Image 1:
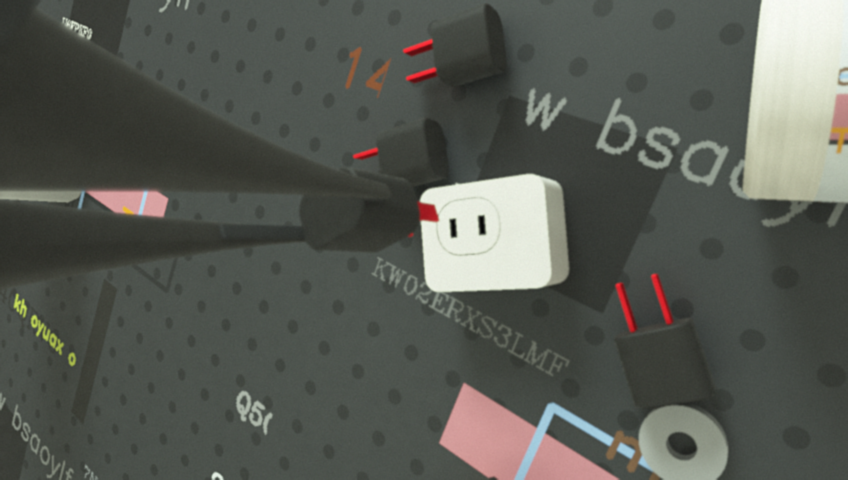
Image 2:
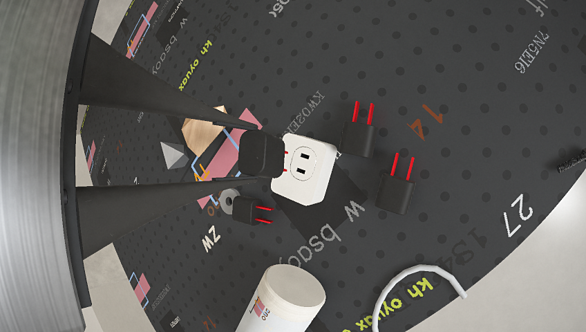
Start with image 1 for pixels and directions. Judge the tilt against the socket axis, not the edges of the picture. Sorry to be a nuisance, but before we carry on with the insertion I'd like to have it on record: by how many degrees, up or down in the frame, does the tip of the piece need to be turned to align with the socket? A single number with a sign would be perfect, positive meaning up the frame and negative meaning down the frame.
+2.6°
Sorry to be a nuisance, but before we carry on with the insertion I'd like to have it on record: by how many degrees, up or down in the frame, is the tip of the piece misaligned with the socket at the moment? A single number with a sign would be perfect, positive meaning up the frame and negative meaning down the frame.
-2.6°
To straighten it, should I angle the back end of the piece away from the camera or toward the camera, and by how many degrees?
Toward the camera, 8.8 degrees
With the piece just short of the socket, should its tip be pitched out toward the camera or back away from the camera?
Back away from the camera
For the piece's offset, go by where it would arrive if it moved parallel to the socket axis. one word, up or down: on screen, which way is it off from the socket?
up
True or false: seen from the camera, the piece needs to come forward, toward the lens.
True
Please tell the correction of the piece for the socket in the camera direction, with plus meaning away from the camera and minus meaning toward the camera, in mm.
-1.8 mm
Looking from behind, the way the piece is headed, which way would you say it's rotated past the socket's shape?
Counterclockwise.
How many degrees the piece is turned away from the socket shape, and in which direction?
17.3° counterclockwise
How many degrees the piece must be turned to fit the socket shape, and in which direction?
17.3° clockwise
